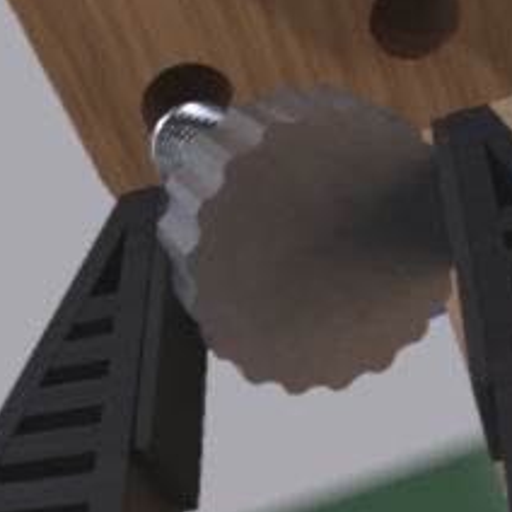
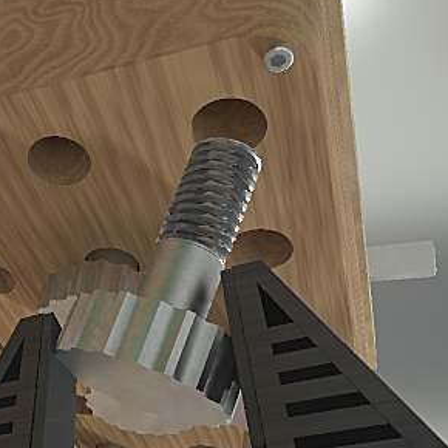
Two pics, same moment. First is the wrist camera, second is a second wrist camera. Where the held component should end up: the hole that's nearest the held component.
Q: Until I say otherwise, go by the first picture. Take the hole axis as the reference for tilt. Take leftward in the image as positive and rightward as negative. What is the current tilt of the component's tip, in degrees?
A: 14°

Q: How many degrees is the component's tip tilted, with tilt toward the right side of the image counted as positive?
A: -14°

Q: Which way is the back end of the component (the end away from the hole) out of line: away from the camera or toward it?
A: Toward it

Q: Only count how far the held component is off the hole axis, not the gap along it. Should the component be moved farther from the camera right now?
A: No
